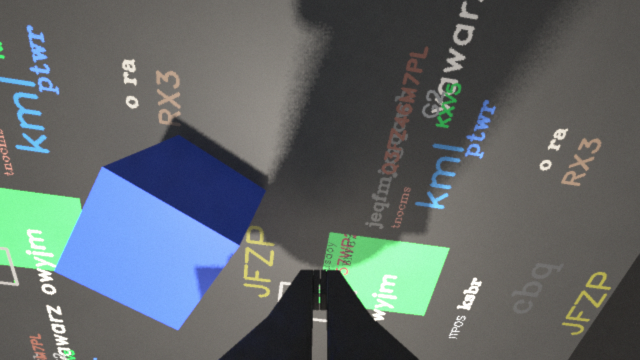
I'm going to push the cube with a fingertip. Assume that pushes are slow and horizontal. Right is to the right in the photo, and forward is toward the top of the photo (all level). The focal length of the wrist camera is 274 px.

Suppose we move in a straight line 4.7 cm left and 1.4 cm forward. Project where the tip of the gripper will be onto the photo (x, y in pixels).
[204, 248]

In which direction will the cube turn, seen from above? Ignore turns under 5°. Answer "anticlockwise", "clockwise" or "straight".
straight
